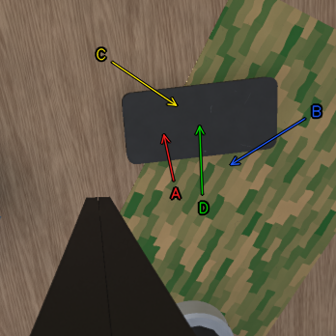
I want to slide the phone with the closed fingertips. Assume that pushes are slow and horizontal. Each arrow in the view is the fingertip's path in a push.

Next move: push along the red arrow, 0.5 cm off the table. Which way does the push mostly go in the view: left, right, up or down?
up

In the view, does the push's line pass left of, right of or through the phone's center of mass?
Left of it

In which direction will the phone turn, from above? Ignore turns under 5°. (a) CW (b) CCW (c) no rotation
a
